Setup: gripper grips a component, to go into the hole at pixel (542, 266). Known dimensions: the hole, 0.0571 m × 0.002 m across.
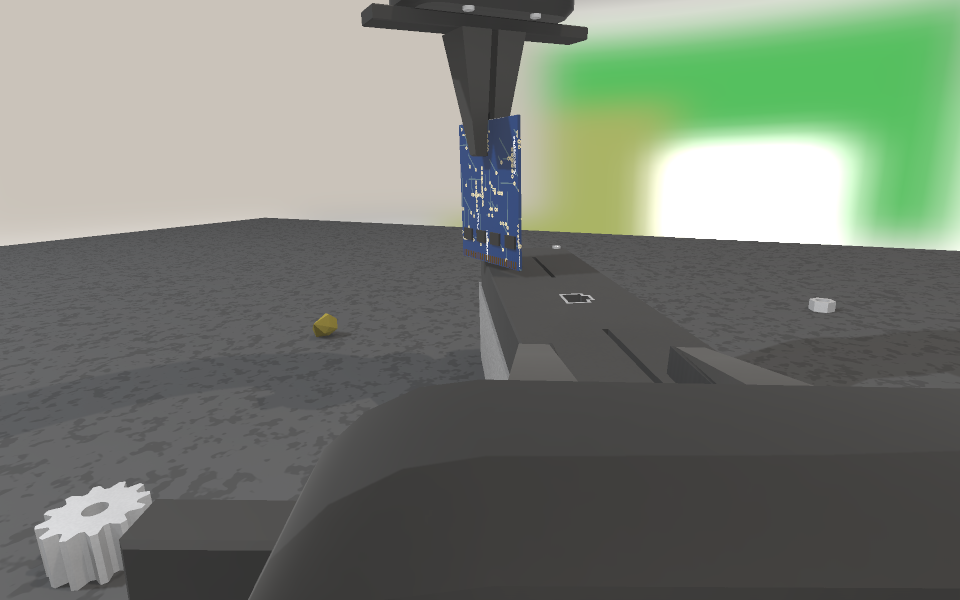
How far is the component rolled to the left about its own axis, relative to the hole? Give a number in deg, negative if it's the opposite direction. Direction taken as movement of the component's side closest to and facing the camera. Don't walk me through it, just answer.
-25
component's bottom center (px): [490, 262]
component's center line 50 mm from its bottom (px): [487, 162]
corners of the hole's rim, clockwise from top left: [531, 257], [535, 257], [555, 277], [551, 277]
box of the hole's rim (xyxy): [531, 257, 555, 277]
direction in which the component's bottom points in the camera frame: [0.03, 0.97, 0.24]
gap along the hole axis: 3.0 mm
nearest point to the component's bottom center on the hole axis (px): [542, 260]
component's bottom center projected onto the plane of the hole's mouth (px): [490, 268]
